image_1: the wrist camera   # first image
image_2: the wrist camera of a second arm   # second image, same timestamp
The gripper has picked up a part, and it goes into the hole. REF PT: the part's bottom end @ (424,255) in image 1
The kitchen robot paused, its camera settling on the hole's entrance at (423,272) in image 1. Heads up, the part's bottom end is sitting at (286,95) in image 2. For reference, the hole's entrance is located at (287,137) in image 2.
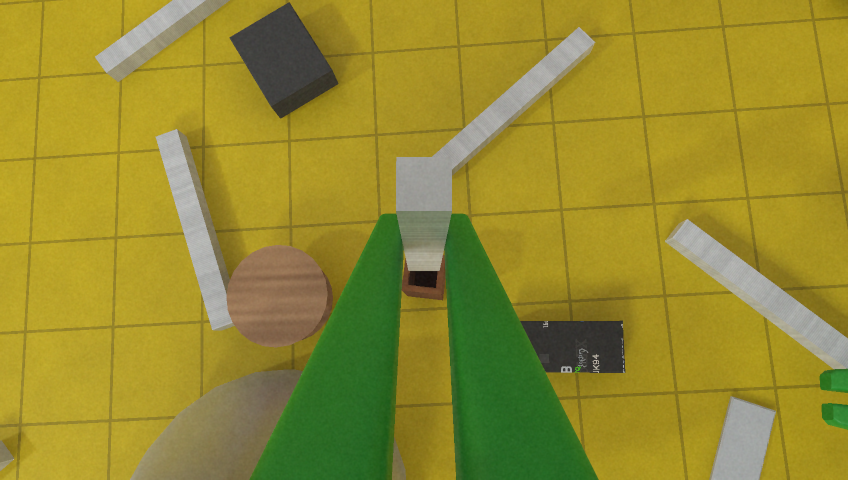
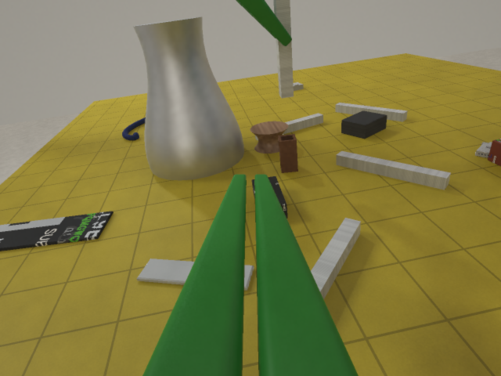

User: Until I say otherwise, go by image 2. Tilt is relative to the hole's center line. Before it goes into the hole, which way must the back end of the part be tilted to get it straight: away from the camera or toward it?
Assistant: The back end must be tilted 3° away from the camera.

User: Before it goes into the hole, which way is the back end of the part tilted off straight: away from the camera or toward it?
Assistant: The back end is tilted 3° toward the camera.

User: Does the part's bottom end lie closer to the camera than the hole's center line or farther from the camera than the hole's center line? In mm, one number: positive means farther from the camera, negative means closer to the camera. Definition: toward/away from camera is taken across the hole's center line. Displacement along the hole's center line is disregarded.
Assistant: -1.7

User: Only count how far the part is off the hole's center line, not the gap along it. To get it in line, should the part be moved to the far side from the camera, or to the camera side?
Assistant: To the far side from the camera, 1.7 mm.
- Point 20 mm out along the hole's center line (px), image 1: (419,265)
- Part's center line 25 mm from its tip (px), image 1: (424,240)
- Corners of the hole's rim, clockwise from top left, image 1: (411,257), (438,260), (435,287), (408,284)
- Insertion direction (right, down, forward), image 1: [0.05, 0.17, 0.98]
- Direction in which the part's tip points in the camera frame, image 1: [0.00, 0.17, 0.99]
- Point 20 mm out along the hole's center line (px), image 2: (285,112)
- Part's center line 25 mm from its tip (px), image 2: (284,59)
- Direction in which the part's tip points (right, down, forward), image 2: [0.11, 0.84, 0.54]
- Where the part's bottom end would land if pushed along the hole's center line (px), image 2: (289,138)
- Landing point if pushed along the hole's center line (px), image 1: (429,269)

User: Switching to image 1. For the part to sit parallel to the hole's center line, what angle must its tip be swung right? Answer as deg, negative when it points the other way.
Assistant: 3

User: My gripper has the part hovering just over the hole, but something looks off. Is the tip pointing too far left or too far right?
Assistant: Too far left.
